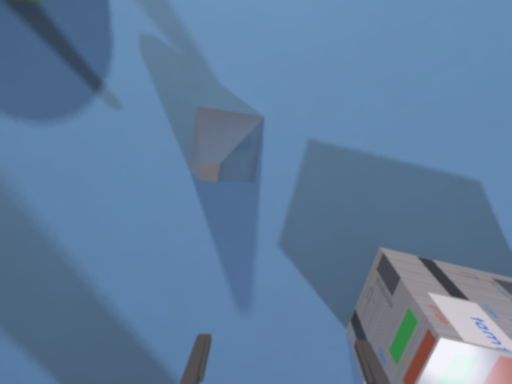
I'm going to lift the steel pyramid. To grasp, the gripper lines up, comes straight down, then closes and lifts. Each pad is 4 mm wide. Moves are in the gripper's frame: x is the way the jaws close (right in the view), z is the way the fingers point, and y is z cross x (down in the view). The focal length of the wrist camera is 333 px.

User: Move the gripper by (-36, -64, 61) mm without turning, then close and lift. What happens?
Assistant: It's held firmly, and lifts cleanly.

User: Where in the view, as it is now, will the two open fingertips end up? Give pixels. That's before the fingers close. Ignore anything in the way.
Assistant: (162, 161) and (274, 164)

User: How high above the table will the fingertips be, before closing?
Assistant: 42 mm
